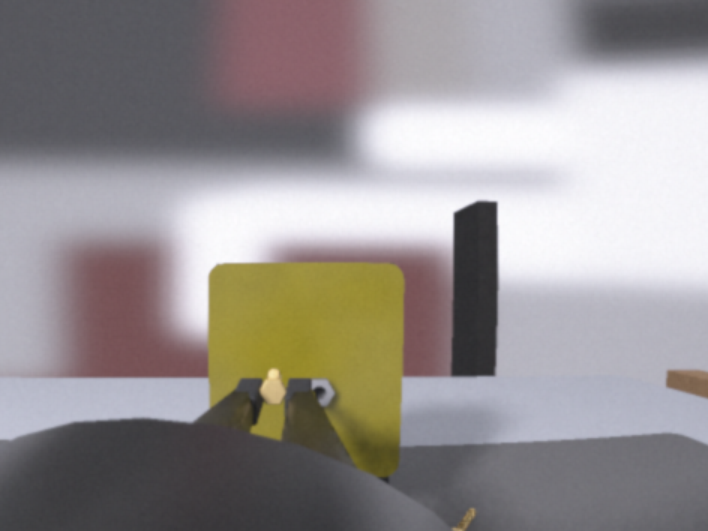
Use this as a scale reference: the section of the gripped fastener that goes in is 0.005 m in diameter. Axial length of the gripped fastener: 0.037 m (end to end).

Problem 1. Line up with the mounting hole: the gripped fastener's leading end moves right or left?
right
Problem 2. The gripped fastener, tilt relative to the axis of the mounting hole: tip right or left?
left
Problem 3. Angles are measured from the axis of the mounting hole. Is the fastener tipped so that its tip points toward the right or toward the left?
Its tip points toward the left.
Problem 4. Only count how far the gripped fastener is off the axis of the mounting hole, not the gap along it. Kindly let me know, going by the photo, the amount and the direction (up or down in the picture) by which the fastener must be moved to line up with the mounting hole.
Down, 13.3 mm
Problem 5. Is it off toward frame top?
Yes
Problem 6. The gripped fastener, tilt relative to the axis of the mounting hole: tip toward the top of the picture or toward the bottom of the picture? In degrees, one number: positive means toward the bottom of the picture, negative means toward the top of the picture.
0.0
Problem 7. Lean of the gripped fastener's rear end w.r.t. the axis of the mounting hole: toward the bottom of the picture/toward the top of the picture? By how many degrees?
0.0°
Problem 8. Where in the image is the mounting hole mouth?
[319, 393]
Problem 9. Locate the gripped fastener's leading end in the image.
[274, 375]
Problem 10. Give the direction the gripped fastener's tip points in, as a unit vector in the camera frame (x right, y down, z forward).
[-0.06, -0.12, 0.99]
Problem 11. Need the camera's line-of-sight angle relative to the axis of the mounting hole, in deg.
10.5°
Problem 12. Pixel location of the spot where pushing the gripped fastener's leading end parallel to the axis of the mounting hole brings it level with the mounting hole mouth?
[278, 363]
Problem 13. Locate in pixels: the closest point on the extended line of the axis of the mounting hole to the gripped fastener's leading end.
[322, 409]
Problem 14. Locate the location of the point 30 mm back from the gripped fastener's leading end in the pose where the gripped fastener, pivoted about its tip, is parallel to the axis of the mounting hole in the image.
[269, 388]
